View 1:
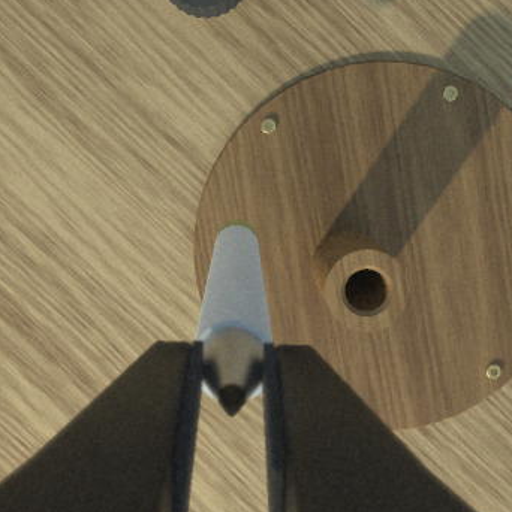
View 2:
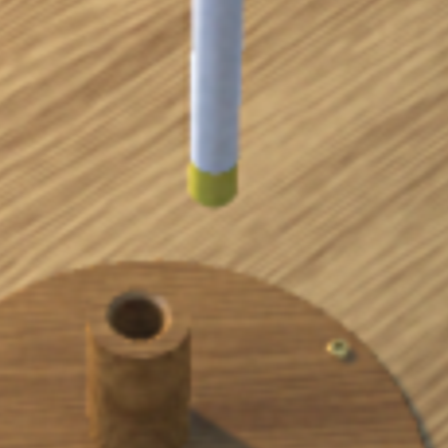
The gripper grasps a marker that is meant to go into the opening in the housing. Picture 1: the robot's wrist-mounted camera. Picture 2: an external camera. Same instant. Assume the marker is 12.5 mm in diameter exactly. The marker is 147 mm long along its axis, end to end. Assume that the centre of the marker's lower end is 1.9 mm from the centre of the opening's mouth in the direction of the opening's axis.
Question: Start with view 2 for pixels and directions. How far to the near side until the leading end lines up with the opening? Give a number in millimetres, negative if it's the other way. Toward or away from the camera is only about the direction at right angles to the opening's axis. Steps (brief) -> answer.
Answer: View 2: leading end at (213, 192), opening at (138, 315)
View 1: leading end at (236, 239), opening at (367, 291)
Let g be the gap along the axis, d the offset away from view 2's camera, and s the offset to the right in view 2
s ≈ 18.7 mm
In view 2 it looks 32.1 mm out along the axis: 0.62 g + 0.78 d - 0.02 s = 32.1
In view 1 it looks -36.3 mm out along the axis: 0.26 g - 0.55 d - 0.79 s = -36.3
Solving: g = 2.0 mm, d = 40.1 mm
Answer: +40.1
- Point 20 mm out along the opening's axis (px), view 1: (378, 305)
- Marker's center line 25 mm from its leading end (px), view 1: (236, 252)
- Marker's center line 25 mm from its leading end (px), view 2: (215, 127)
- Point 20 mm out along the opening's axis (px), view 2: (138, 264)
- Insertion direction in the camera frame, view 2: [0.06, 0.77, 0.64]
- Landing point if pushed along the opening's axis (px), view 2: (213, 197)
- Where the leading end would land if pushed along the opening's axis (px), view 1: (236, 238)
